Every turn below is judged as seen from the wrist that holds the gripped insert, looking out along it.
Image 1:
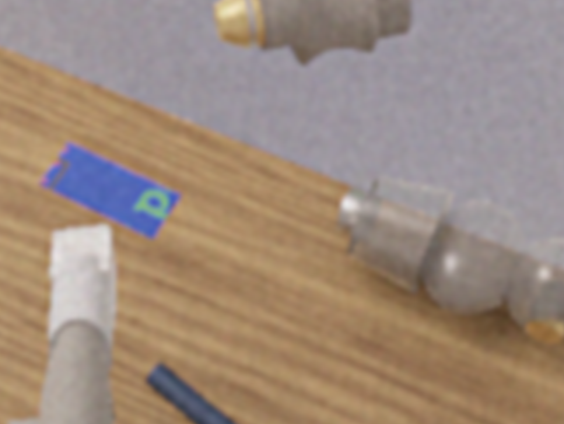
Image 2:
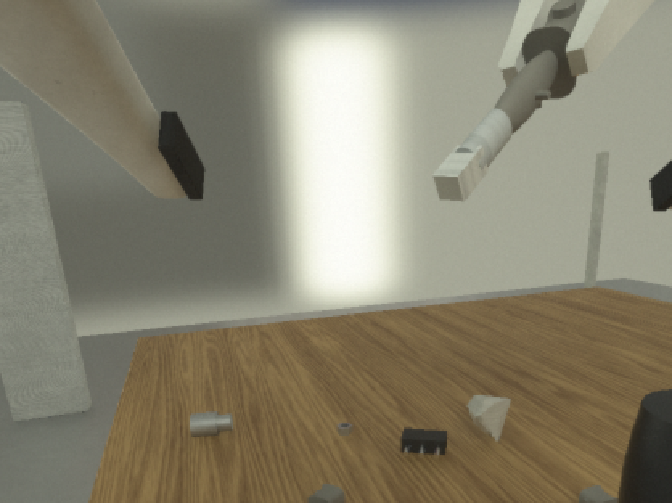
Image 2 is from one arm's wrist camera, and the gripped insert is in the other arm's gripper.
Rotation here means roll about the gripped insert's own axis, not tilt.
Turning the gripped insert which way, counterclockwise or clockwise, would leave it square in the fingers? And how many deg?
Clockwise, 8°
